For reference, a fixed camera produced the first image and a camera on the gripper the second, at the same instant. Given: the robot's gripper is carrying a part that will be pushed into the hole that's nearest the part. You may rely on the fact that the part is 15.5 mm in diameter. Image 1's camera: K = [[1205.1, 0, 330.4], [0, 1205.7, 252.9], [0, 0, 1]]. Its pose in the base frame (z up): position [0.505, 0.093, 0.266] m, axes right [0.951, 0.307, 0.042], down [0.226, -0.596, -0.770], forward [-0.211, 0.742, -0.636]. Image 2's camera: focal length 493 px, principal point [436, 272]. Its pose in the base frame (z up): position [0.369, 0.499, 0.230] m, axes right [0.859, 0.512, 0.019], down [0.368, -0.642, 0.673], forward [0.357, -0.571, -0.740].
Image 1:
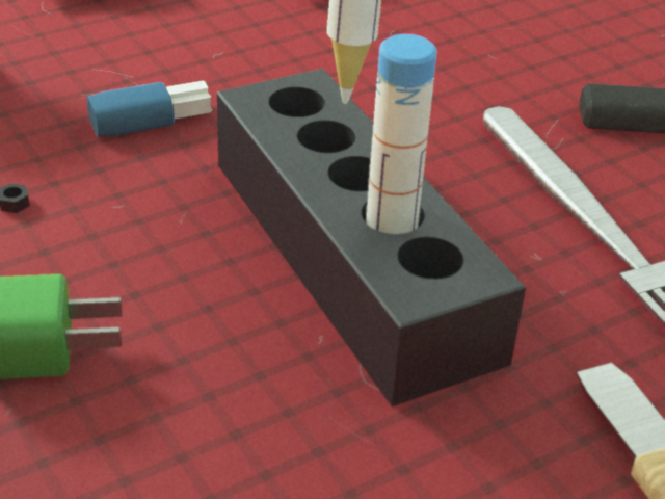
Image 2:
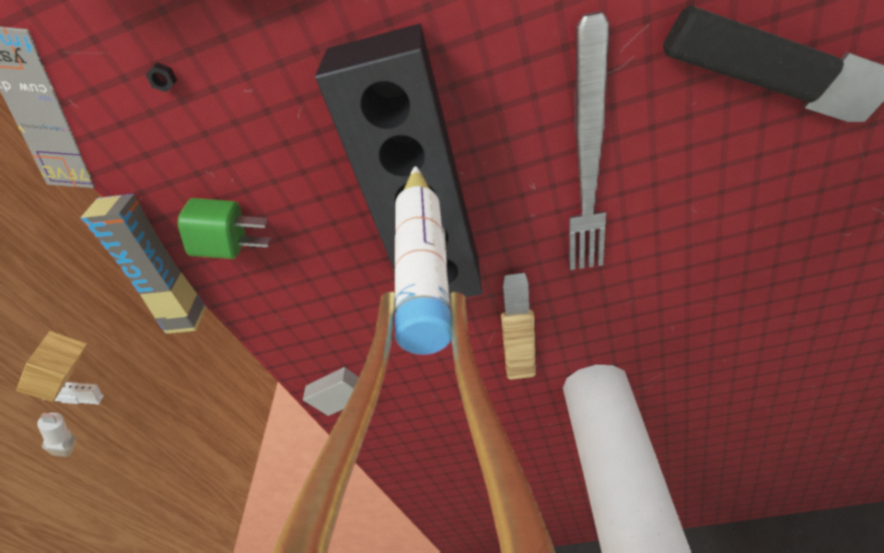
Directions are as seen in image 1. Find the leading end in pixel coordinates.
[345, 102]

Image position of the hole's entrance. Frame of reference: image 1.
[326, 136]

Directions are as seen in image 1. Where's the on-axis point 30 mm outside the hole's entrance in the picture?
[330, 55]

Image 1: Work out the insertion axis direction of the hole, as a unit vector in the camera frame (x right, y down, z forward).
[-0.04, 0.77, 0.64]

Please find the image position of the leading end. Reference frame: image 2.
[415, 168]

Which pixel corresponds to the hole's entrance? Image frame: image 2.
[401, 156]

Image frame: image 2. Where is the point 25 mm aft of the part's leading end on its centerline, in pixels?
[417, 204]

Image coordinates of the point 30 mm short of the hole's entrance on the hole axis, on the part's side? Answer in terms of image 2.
[399, 196]

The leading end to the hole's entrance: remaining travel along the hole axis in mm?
12 mm

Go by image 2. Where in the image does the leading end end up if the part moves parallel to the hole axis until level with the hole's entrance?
[416, 154]

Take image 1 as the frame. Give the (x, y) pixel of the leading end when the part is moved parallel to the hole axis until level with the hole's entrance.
[343, 133]

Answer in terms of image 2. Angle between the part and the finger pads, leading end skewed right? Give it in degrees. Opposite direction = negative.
-3.2

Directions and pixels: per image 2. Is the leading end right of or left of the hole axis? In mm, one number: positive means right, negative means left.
6

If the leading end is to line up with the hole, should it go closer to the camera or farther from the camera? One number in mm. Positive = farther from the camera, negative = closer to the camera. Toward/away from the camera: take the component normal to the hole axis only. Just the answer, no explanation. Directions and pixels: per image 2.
1

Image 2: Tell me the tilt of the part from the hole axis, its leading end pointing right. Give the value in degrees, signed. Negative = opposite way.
-2.2

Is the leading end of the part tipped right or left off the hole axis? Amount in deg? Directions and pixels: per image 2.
2.2 degrees left

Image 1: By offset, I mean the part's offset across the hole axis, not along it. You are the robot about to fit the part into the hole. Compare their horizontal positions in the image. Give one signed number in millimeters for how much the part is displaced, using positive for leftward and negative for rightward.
-6 mm

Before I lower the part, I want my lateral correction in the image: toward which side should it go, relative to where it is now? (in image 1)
The left.
